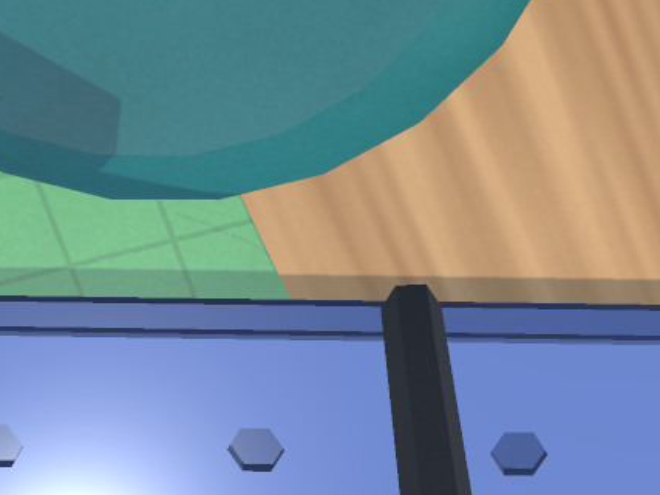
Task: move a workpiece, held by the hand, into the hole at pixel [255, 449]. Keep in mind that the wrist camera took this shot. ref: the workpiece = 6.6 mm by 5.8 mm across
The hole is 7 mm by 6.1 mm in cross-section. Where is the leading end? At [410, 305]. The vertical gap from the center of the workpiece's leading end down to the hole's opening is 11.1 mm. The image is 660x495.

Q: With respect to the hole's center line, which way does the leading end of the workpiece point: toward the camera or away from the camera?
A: Toward

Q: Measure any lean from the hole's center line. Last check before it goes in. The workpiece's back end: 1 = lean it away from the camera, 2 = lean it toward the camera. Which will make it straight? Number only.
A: 2

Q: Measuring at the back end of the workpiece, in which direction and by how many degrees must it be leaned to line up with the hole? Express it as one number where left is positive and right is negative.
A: +7°

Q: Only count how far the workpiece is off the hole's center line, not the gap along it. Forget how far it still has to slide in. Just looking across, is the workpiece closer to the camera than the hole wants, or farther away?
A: closer

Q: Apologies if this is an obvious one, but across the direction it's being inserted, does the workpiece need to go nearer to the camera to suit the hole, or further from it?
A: further

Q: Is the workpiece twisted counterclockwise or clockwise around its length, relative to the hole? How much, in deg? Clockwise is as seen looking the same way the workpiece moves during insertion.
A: 0 degrees

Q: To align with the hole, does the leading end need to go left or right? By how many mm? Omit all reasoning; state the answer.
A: Left, 14.8 mm

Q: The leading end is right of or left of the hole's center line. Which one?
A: Right
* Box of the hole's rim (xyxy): [228, 428, 283, 471]
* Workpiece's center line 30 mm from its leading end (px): [433, 479]
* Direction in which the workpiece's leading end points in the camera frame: [-0.09, -0.46, 0.89]
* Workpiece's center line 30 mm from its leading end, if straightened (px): [397, 454]
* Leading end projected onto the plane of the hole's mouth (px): [414, 260]
